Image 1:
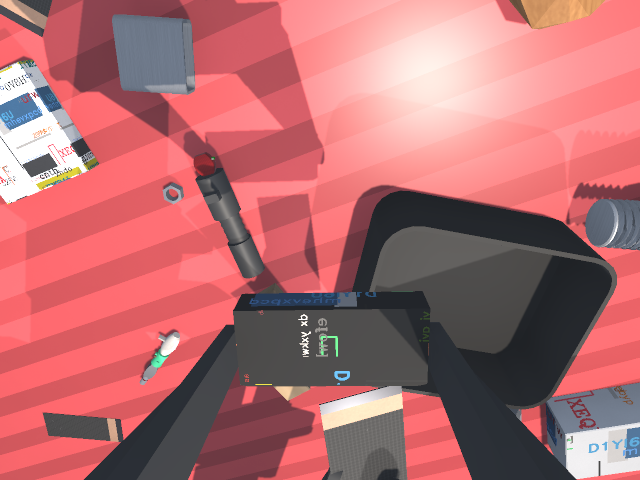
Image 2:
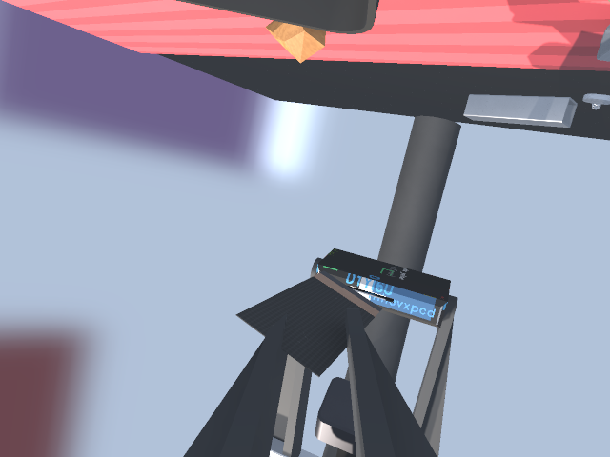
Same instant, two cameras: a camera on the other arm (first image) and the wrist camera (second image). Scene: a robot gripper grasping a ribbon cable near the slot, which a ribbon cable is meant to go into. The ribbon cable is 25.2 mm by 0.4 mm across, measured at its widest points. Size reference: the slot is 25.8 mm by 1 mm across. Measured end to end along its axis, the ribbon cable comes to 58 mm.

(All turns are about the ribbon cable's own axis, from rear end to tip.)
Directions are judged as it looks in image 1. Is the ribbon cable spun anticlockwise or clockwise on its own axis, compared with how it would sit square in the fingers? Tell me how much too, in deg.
anticlockwise, 29°
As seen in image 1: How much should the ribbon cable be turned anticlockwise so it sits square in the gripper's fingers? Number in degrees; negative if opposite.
-29
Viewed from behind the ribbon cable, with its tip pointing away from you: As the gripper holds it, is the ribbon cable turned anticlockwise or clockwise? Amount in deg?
clockwise, 29°
